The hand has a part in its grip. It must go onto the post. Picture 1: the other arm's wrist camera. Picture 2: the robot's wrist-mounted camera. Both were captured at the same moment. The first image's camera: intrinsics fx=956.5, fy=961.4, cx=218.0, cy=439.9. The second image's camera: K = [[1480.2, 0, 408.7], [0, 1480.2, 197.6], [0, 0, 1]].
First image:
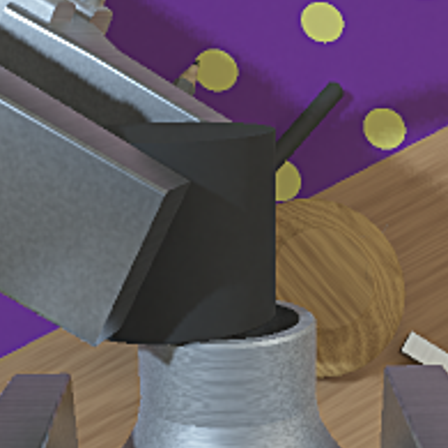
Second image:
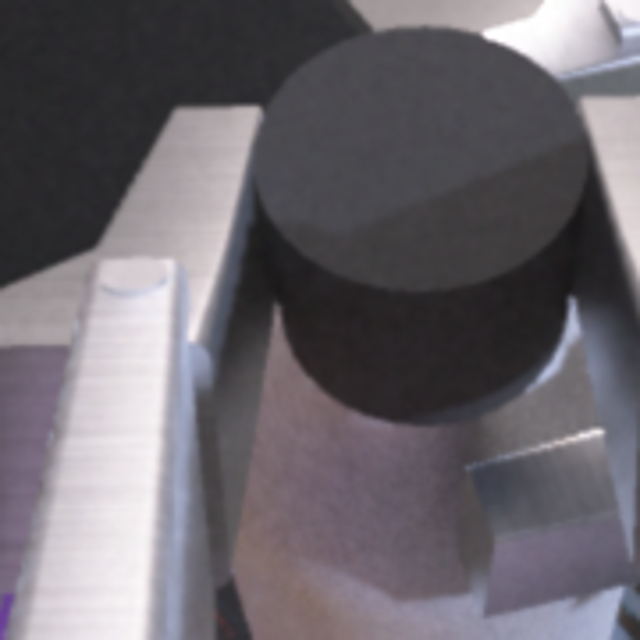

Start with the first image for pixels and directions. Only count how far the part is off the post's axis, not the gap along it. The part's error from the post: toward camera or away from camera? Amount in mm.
Away from camera, 2.4 mm.

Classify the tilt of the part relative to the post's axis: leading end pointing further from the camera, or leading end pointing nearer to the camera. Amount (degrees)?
0°

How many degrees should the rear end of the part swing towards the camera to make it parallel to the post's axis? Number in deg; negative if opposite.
0
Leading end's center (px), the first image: (171, 314)
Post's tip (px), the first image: (226, 318)
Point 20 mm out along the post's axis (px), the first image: (222, 163)
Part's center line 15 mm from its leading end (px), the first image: (166, 201)
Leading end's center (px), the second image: (424, 297)
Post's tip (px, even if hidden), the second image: (422, 232)
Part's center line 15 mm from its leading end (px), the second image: (422, 208)
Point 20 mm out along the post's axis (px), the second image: (418, 107)
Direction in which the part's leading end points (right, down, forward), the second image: [0.02, 0.58, 0.81]
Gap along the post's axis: 0.1 mm
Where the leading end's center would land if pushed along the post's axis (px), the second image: (424, 298)
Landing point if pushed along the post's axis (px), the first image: (171, 315)
